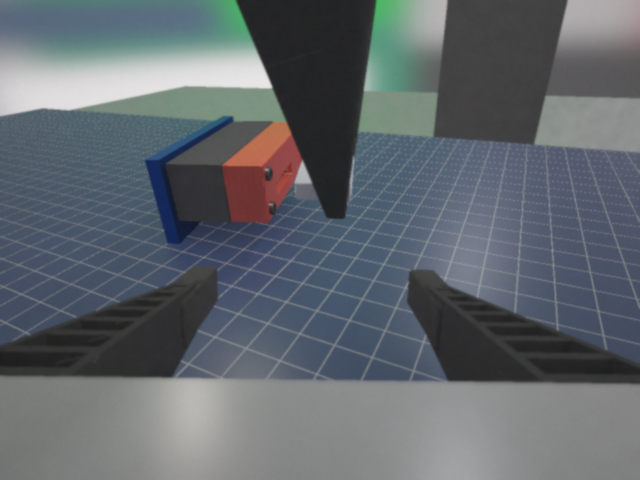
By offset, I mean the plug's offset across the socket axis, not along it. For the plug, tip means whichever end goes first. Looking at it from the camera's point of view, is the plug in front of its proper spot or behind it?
front
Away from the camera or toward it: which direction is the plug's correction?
Away from the camera.
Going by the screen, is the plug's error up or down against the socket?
The error is up on the screen.
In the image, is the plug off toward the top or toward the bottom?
Top
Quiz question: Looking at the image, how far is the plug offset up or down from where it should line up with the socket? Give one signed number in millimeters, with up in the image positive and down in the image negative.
+3.0 mm
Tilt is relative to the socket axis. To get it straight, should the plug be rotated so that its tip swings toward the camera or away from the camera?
Away from the camera
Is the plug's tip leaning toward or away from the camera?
It's leaning toward the camera.
